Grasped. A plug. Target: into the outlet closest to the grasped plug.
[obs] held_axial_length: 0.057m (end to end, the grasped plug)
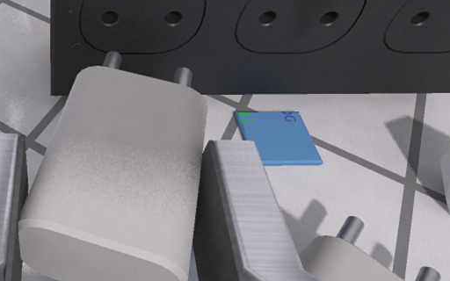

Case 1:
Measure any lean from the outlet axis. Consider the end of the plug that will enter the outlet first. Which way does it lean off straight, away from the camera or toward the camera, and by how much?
Away from the camera, 7°
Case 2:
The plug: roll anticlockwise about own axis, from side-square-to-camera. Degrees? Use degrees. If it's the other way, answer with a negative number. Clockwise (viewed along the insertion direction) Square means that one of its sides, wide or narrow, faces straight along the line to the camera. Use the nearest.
2
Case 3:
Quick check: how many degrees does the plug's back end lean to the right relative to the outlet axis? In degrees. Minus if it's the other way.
-18
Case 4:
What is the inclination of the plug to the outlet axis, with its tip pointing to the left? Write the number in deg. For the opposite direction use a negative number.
-18
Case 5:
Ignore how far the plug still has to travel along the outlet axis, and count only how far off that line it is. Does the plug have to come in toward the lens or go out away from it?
in
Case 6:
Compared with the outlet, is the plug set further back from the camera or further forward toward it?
Further back
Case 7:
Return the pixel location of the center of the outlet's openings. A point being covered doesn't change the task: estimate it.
[141, 18]
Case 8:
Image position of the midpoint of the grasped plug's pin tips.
[148, 64]
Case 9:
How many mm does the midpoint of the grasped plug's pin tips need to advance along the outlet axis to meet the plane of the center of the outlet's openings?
17.7 mm
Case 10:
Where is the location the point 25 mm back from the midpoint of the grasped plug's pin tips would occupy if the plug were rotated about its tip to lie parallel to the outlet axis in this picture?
[165, 141]
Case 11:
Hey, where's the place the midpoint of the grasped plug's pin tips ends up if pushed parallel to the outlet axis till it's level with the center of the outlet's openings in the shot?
[139, 21]
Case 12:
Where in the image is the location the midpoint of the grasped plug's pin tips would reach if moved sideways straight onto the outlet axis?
[151, 61]
